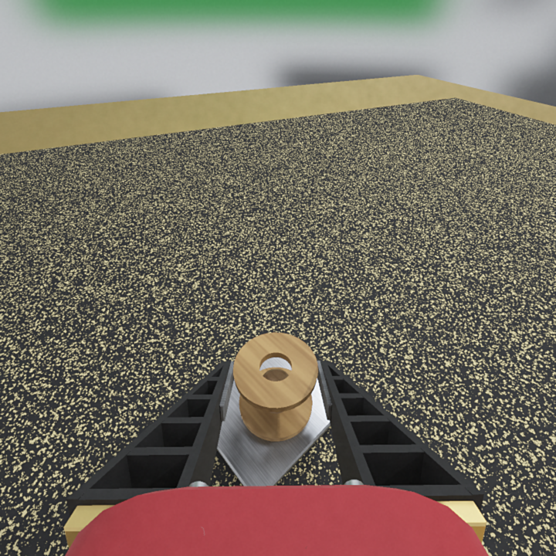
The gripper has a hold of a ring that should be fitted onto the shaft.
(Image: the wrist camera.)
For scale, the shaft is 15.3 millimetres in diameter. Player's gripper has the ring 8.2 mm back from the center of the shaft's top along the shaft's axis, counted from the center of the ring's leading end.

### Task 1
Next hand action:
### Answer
It's lined up and straight, so guide it straight on.
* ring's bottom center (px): (275, 371)
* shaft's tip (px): (275, 379)
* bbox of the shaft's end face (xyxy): [264, 369, 286, 390]
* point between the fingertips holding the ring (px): (275, 367)
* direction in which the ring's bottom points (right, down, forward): [0.00, 0.74, 0.67]
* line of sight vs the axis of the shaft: 30°
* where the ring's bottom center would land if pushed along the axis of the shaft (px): (275, 380)
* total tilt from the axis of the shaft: 0°
